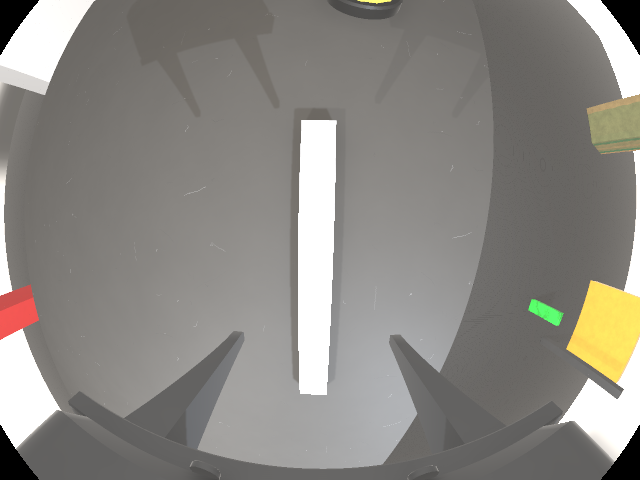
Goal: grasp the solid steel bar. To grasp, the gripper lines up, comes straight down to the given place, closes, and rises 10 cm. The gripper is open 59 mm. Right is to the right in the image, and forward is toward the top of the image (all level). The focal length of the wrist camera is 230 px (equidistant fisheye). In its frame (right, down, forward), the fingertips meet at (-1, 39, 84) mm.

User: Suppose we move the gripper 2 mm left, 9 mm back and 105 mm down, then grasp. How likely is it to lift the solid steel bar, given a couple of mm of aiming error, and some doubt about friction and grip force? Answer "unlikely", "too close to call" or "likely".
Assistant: too close to call
